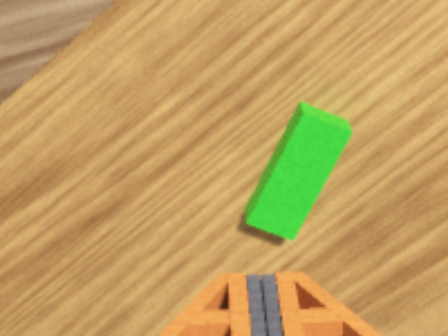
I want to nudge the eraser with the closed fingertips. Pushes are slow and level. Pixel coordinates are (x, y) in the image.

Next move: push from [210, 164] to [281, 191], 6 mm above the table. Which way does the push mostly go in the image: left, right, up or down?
right

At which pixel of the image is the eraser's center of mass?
[296, 172]

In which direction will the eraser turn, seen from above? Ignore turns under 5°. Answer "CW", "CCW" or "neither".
CCW
